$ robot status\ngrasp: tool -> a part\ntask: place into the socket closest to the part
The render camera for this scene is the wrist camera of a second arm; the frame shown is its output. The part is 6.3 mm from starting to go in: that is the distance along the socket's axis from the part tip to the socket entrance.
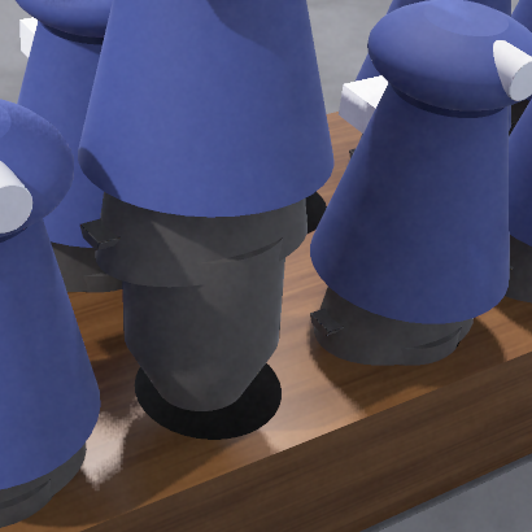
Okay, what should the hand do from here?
Swing the part's back end 3° to the right and 4° toward the viewer, pivoting on its leading end. Shift the part 1.2 mm to the right and 6.3 mm away from the viewer. Then guide it straight in.
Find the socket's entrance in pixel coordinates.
(208, 387)
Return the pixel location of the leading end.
(200, 383)
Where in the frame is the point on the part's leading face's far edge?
(203, 357)
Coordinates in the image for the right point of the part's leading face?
(244, 385)
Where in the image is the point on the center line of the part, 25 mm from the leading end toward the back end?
(204, 230)
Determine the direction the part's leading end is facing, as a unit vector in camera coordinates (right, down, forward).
[-0.04, 0.81, 0.59]
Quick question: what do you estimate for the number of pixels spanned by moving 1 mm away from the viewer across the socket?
4.5
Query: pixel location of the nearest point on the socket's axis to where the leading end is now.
(211, 355)
